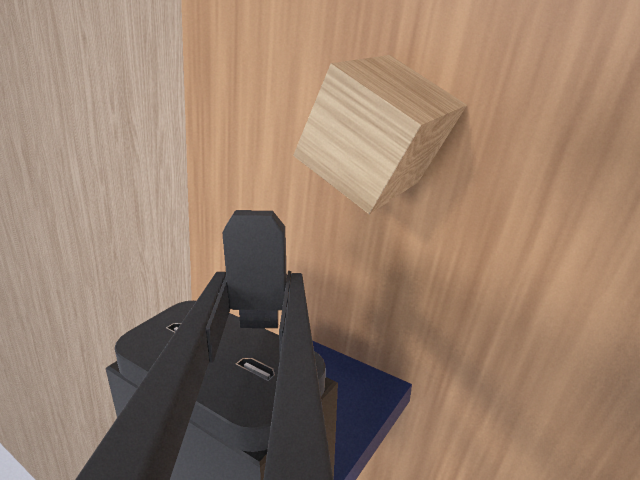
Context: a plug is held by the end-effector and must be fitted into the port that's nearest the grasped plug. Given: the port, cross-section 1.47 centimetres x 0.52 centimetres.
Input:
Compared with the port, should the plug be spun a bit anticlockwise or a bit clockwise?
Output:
clockwise
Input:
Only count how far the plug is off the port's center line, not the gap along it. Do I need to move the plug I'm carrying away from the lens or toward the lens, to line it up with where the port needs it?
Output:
I need to move it toward the lens.
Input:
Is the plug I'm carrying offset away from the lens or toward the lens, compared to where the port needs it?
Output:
It's offset away from the lens.
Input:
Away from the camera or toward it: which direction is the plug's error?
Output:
Away from the camera.
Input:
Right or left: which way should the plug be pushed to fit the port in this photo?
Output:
It should be pushed to the left.
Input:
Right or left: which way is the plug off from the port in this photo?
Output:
It's off to the right.
